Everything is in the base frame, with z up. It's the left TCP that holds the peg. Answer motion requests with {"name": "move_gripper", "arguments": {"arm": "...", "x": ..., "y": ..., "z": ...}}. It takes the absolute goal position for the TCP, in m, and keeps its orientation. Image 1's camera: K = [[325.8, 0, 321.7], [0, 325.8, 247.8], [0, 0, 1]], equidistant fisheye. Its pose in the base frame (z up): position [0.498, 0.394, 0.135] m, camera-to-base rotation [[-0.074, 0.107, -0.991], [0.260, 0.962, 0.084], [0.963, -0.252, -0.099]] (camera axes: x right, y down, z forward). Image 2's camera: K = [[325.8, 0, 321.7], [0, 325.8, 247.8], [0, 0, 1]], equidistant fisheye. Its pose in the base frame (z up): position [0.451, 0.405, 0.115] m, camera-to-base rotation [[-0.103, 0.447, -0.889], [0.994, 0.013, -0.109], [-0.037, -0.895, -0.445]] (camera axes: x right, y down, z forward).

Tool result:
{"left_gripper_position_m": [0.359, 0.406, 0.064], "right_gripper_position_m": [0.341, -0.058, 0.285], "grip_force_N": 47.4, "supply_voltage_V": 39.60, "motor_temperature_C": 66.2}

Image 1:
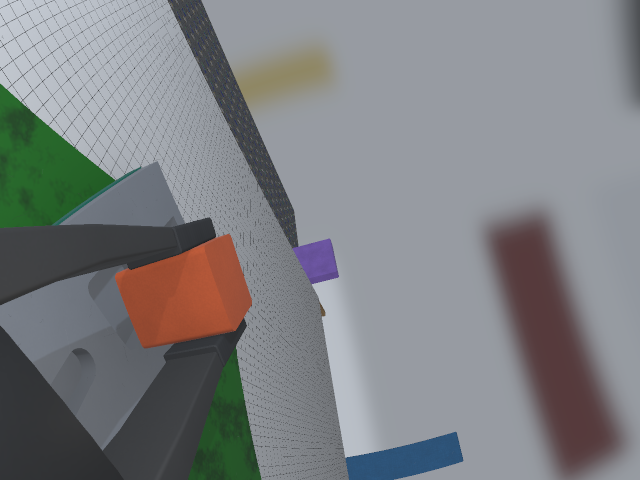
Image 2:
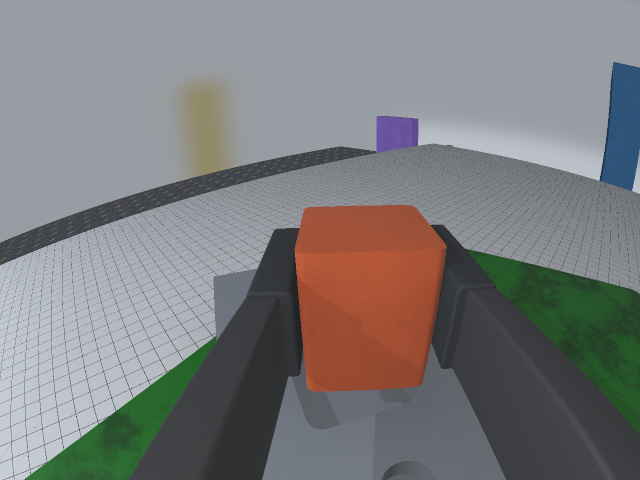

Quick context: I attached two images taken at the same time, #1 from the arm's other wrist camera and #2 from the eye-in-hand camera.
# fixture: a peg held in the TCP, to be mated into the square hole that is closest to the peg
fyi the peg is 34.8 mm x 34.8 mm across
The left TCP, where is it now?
[0.359, 0.406, 0.064]
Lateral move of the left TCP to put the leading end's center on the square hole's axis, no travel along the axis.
{"name": "move_gripper", "arguments": {"arm": "left", "x": 0.358, "y": 0.402, "z": 0.064}}
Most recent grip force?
47.4 N
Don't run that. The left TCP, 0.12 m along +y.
{"name": "move_gripper", "arguments": {"arm": "left", "x": 0.359, "y": 0.526, "z": 0.064}}
